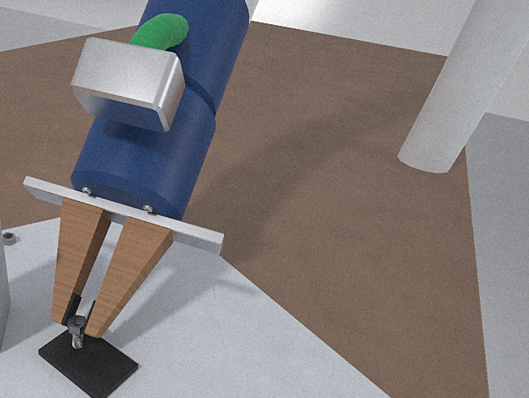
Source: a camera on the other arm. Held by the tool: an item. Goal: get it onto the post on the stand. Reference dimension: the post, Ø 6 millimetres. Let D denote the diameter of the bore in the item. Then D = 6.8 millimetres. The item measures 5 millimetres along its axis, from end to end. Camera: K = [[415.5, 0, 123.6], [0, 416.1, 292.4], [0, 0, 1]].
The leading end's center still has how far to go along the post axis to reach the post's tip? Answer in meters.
0.0038 m
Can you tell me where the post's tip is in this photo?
(77, 332)
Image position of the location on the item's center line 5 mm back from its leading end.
(77, 321)
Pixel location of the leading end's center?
(77, 328)
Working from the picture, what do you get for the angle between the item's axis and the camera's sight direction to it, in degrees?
47°
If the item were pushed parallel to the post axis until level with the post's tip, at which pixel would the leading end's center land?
(77, 333)
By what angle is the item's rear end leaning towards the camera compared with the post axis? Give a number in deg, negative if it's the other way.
-3
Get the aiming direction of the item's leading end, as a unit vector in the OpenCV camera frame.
[-0.08, 0.78, 0.62]
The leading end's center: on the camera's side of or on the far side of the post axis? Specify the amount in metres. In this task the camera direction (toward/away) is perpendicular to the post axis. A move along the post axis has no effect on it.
camera's side, 0.0008 m
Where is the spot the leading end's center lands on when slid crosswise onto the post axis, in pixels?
(77, 327)
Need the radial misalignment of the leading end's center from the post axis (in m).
0.0009 m
